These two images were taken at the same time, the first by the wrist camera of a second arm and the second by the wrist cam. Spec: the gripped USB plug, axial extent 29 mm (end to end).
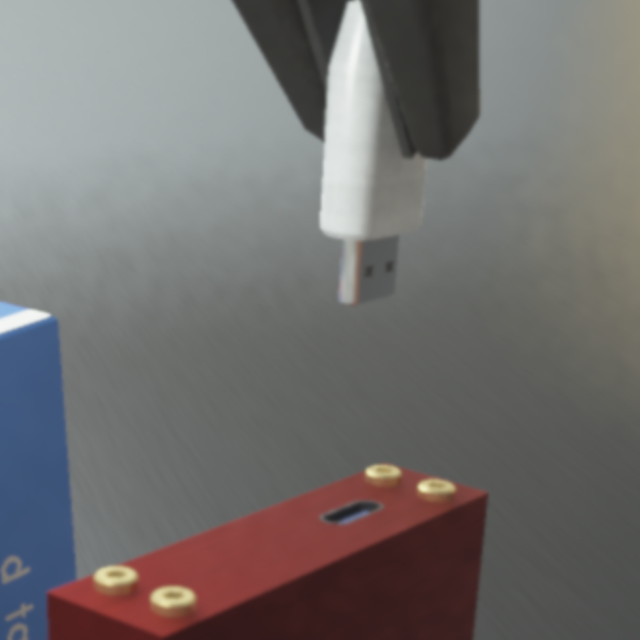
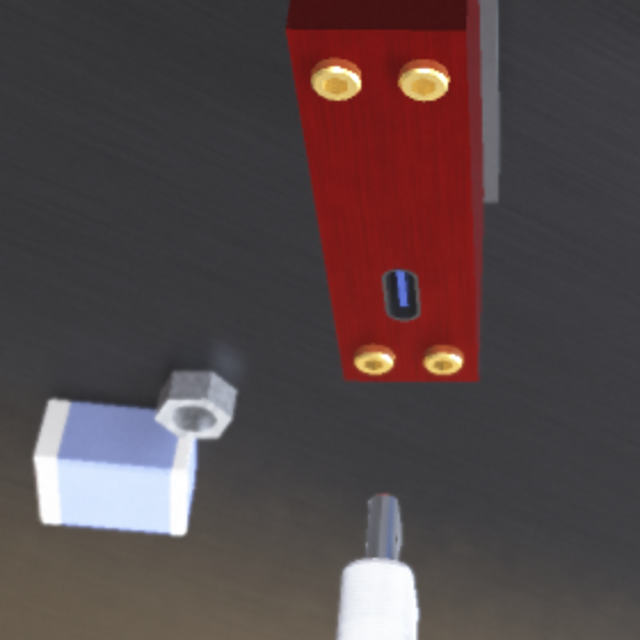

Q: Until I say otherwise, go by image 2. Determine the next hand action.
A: It's lined up and straight, so push it straight in.
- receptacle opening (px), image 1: (351, 512)
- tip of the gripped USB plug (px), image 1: (366, 299)
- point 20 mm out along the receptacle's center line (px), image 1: (364, 331)
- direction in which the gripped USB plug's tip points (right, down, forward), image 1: [-0.06, 0.92, 0.39]
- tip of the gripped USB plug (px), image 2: (385, 513)
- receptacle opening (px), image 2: (401, 295)
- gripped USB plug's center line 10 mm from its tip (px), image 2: (378, 621)
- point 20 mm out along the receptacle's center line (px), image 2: (389, 479)
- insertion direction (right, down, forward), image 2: [0.00, -0.77, 0.64]
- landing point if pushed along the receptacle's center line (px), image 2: (401, 294)
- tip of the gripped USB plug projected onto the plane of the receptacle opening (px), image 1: (351, 512)
